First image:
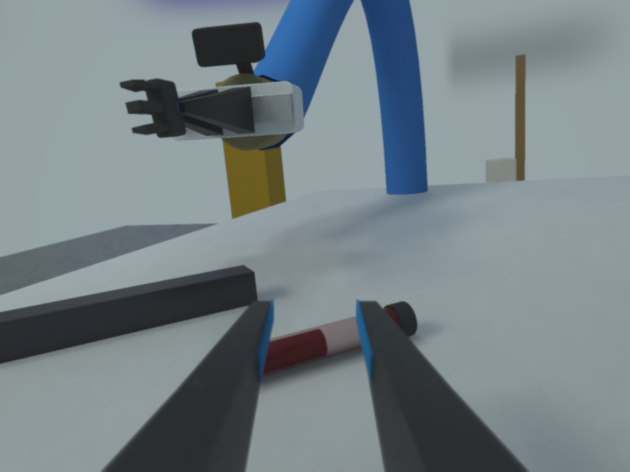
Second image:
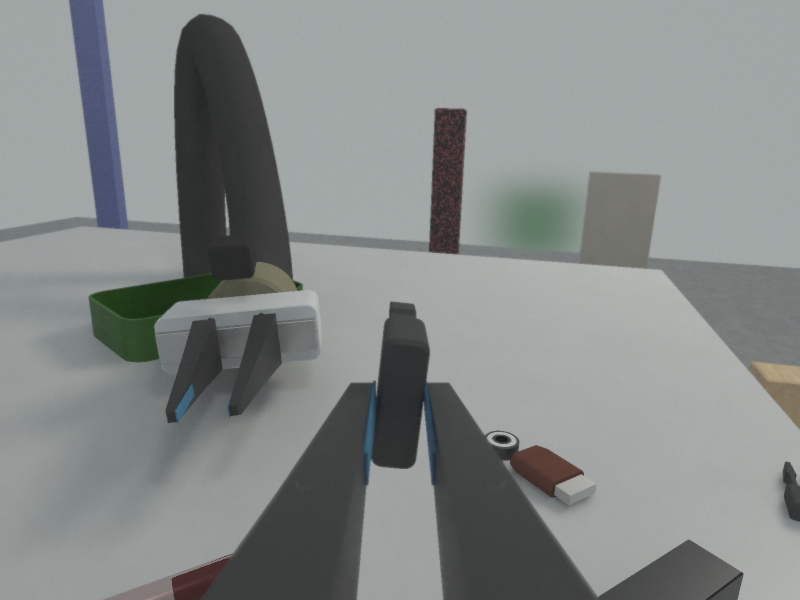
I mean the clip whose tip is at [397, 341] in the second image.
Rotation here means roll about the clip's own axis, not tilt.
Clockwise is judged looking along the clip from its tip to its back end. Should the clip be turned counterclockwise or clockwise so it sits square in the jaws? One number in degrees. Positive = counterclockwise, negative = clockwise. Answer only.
-6
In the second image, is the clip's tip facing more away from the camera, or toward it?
away
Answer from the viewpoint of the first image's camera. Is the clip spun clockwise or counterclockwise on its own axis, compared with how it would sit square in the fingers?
counterclockwise
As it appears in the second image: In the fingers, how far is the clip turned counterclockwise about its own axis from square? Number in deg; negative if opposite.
-6
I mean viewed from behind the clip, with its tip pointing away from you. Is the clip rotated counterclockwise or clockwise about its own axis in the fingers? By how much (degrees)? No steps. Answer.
clockwise, 6°
